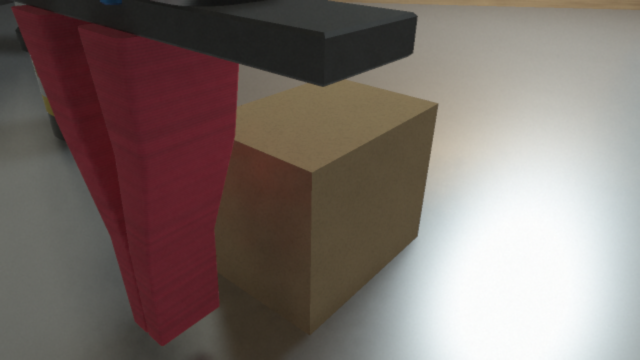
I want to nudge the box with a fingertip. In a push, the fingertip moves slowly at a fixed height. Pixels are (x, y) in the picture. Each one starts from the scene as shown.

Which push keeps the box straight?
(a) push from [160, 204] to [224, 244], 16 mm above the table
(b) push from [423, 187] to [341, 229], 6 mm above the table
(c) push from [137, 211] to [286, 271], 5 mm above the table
(b)

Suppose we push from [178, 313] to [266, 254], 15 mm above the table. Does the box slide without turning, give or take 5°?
Yes.

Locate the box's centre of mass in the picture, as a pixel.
[321, 187]
